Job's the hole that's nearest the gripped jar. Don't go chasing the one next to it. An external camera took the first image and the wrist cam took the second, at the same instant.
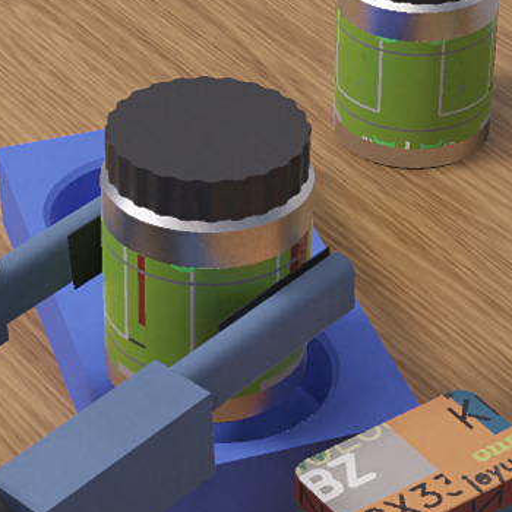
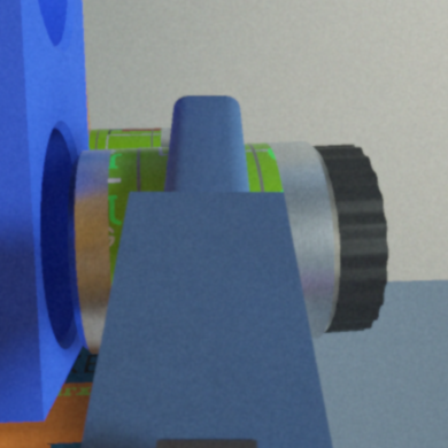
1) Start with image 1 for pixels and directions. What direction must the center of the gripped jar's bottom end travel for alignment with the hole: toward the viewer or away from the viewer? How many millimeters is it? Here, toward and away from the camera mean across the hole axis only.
5.8 mm away
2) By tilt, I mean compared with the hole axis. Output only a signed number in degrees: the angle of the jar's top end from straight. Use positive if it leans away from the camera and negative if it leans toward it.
1.8
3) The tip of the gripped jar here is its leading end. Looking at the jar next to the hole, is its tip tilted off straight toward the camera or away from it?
Its tip is tilted off toward the camera.
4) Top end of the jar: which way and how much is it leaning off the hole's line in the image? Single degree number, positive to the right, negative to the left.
1.8°
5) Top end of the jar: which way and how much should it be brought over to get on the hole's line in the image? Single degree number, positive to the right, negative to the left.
-1.8°
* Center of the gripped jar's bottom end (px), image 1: (205, 365)
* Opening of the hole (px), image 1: (225, 367)
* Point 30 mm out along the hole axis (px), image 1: (223, 283)
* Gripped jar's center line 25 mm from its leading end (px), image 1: (206, 292)
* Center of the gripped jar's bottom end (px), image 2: (83, 251)
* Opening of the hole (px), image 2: (67, 234)
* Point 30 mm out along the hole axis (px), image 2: (170, 231)
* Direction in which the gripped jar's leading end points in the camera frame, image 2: [-1.00, 0.05, -0.07]
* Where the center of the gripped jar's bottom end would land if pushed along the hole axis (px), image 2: (63, 252)
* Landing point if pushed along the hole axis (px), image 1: (206, 380)
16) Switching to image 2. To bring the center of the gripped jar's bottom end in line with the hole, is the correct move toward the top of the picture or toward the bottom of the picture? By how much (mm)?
5.0 mm up
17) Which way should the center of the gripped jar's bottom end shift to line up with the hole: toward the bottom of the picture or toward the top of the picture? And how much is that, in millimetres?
5.0 mm up
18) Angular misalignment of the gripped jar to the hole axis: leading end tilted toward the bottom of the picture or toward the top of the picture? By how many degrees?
1.6 degrees down
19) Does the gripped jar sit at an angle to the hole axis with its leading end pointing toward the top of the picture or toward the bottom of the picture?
Down
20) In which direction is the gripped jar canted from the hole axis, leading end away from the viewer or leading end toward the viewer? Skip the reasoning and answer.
Toward
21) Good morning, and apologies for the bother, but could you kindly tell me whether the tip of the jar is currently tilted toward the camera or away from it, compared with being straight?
Toward
